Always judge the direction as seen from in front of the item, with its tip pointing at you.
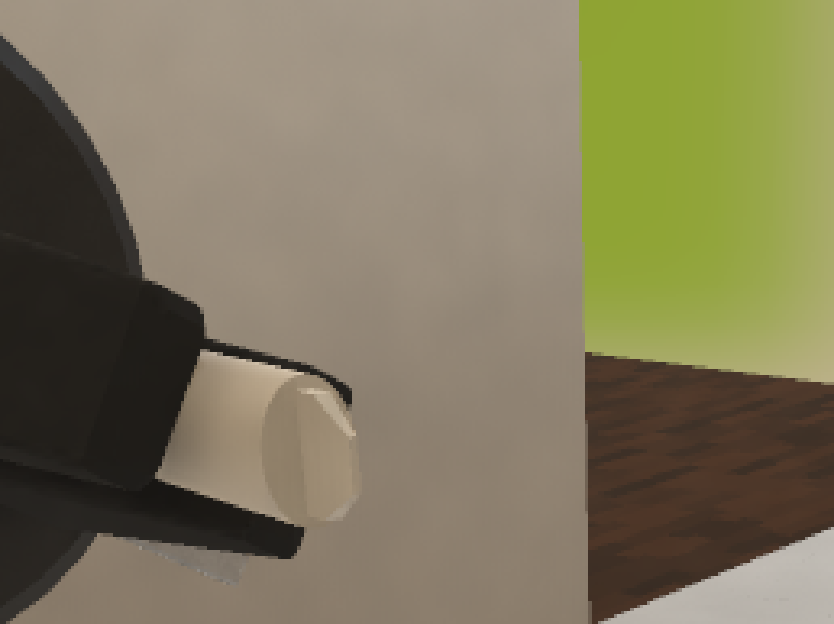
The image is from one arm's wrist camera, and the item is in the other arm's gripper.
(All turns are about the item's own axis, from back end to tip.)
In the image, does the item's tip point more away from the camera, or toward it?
toward
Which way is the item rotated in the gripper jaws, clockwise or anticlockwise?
anticlockwise
